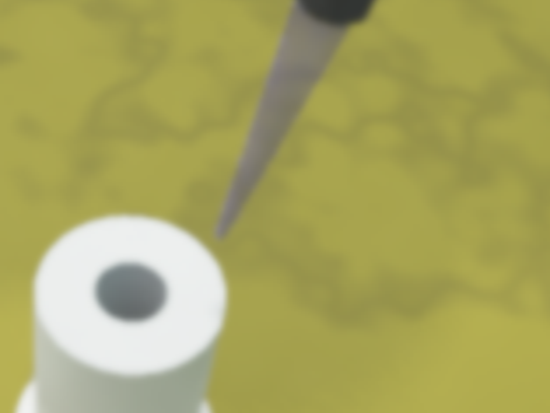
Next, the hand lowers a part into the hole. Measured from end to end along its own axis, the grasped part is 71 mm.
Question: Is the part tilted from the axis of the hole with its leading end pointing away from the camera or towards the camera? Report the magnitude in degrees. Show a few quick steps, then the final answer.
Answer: Leading end at (219, 236)
20 mm back along its center line: (291, 80)
If it were straight, that would be at (246, 102)
The difference has a component of 36.7 px away from the camera
At about 7.71 px/mm, that's 36.7 / 7.71 = 4.8 mm
Its tail end leans asin(4.8 / 20) = 14° that way, so its leading end points towards the camera
So: 14 degrees towards
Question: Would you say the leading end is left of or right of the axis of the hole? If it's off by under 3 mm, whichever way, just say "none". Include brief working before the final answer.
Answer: Leading end at (219, 236), hole at (131, 291)
Gap along the axis ≈ 10.3 mm
Pushed straight in, it lands at (208, 294)
Its miss has a component of 76.4 px right
Scale that way ≈ 9.27 px/mm
Offset = 76.4 / 9.27 = 8.2 mm
So: Right
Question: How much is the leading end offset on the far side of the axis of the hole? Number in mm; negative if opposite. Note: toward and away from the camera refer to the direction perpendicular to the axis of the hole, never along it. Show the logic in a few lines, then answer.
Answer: Leading end at (219, 236), hole at (131, 291)
Gap along the axis ≈ 10.3 mm
Pushed straight in, it lands at (208, 294)
Its miss has a component of 9.6 px away from the camera
Scale that way ≈ 7.57 px/mm
Offset = 9.6 / 7.57 = 1.3 mm
So: 1.3
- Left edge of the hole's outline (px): (93, 285)
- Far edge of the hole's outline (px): (136, 261)
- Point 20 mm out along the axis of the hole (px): (145, 171)
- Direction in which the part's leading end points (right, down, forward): [-0.33, 0.75, 0.57]
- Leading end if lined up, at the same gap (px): (138, 233)
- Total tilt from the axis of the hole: 18 degrees
